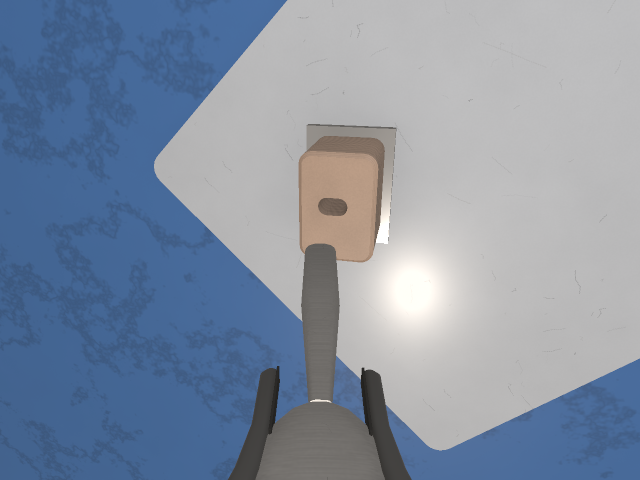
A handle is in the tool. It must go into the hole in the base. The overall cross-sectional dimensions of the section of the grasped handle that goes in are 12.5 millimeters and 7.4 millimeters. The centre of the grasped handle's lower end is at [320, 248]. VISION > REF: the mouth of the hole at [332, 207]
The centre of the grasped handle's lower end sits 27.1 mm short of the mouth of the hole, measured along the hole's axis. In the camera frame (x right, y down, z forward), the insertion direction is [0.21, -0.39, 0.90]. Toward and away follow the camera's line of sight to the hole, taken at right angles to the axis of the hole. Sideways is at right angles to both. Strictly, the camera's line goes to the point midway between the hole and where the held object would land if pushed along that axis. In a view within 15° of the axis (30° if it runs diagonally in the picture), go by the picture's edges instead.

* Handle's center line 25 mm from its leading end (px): [320, 277]
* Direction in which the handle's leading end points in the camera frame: [0.00, -0.41, 0.91]
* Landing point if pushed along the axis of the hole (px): [332, 224]
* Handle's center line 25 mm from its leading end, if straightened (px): [306, 276]
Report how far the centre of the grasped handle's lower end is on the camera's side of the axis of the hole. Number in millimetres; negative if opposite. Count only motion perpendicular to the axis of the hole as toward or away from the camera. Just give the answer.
-7.7
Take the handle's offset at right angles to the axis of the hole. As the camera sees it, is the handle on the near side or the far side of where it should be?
the far side
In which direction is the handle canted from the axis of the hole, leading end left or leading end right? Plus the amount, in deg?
11° left
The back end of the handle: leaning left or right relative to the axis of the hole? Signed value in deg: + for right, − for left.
11
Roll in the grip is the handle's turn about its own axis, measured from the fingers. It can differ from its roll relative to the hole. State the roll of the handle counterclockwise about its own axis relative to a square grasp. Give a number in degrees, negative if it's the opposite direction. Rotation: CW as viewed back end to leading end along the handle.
0
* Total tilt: 12°
